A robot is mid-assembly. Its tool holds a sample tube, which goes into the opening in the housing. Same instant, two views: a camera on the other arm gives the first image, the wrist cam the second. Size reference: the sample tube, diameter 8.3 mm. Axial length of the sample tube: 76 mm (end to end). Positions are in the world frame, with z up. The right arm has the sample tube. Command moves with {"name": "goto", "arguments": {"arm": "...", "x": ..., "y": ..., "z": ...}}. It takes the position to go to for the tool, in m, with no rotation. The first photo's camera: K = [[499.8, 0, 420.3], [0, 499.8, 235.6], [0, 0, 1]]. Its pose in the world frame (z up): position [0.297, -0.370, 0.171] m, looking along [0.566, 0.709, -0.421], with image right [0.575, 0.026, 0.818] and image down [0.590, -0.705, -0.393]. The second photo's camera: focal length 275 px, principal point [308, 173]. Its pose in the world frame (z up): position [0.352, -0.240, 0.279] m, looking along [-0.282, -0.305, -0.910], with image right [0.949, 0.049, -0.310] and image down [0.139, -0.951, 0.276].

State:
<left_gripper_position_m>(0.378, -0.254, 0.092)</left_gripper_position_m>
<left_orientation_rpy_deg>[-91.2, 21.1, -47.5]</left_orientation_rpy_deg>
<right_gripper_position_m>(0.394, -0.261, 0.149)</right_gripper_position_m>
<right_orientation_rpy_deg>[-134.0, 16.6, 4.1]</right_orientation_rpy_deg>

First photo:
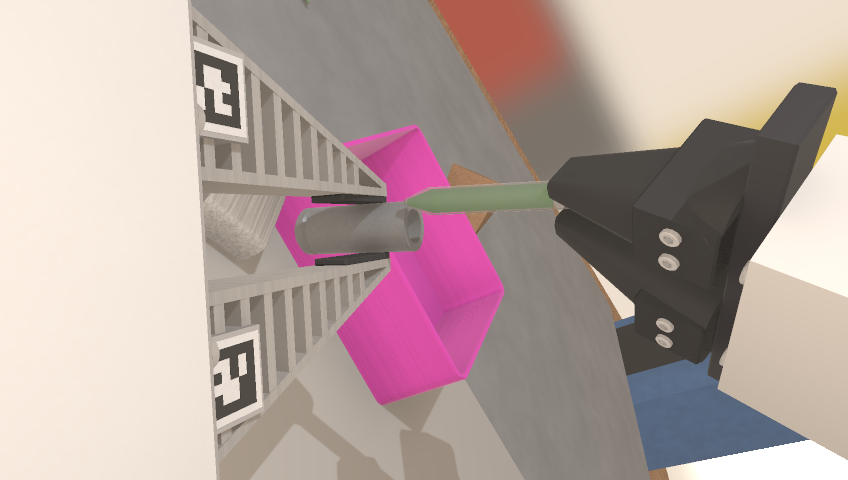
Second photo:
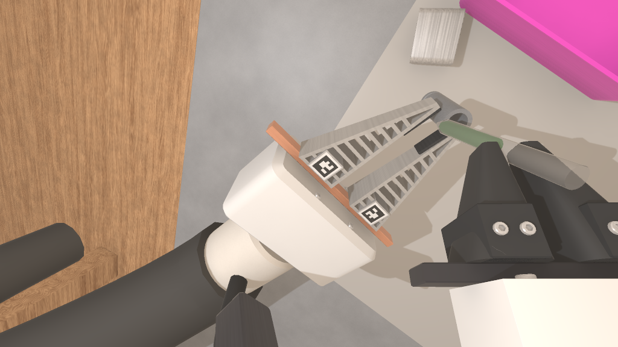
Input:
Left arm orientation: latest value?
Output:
[-91.2, 21.1, -47.5]
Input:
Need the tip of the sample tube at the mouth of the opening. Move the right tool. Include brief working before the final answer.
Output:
Now at (0.394, -0.261, 0.149)
Move by (0.010, 0.001, -0.004)
x: 0.394 + 0.010 = 0.404
y: -0.261 + 0.001 = -0.260
z: 0.149 - 0.004 = 0.145
=> {"name": "goto", "arguments": {"arm": "right", "x": 0.404, "y": -0.260, "z": 0.145}}
